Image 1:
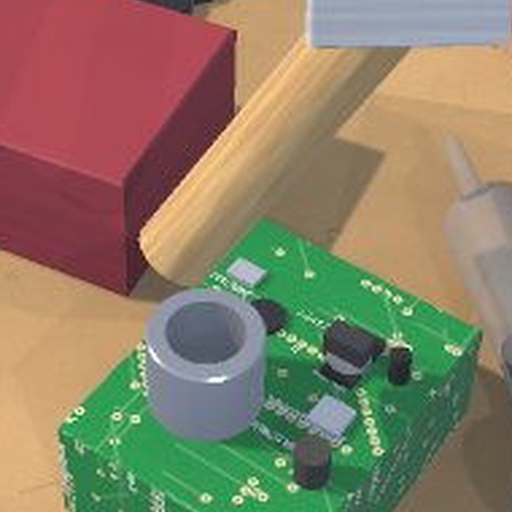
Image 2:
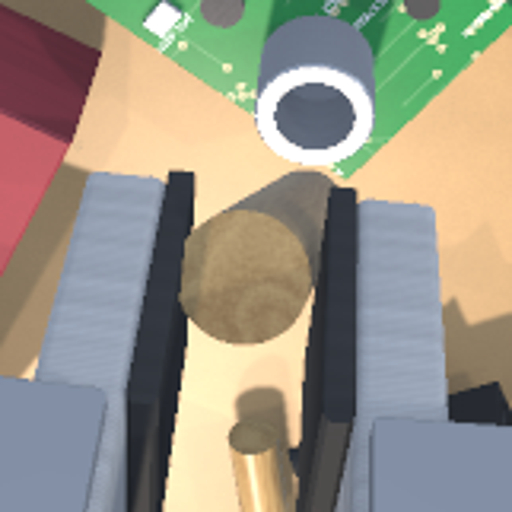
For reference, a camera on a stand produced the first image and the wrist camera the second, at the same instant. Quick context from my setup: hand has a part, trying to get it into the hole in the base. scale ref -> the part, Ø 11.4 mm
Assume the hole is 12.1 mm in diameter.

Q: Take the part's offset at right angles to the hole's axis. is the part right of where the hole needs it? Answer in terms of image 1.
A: no

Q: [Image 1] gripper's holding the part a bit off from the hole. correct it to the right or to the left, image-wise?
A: to the right

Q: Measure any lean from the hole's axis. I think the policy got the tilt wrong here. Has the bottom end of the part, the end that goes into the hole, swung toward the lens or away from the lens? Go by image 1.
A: toward

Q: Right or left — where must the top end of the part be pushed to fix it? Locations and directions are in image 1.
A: It must be pushed to the left.

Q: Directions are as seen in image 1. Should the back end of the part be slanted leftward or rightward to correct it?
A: It should be slanted leftward.

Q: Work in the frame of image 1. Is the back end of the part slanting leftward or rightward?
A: It slants rightward.
